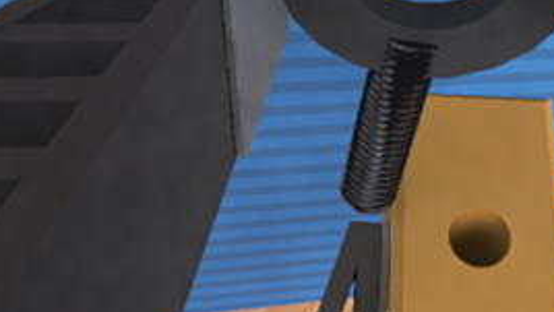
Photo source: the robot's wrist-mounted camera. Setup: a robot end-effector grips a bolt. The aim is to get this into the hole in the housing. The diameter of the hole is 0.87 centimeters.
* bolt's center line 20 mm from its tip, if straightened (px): [377, 111]
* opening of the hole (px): [479, 236]
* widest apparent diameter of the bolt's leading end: 56 px
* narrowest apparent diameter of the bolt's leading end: 46 px

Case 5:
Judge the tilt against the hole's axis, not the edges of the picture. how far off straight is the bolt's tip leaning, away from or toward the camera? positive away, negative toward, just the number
-11.4°

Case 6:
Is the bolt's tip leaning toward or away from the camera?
It's leaning toward the camera.

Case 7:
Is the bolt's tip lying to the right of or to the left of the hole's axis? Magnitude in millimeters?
left, 16 mm

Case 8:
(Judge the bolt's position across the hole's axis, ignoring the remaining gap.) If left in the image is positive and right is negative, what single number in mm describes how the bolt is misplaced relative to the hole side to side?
+16 mm

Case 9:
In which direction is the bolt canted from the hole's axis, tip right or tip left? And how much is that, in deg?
left, 4.1°

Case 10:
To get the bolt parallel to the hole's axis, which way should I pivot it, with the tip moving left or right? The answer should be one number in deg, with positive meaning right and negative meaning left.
4.1
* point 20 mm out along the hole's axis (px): [503, 163]

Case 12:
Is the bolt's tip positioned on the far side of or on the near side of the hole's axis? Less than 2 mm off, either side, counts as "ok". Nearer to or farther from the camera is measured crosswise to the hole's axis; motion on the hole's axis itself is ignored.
ok
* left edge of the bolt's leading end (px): [340, 184]
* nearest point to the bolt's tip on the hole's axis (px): [482, 226]
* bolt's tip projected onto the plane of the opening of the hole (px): [366, 202]
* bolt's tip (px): [368, 191]
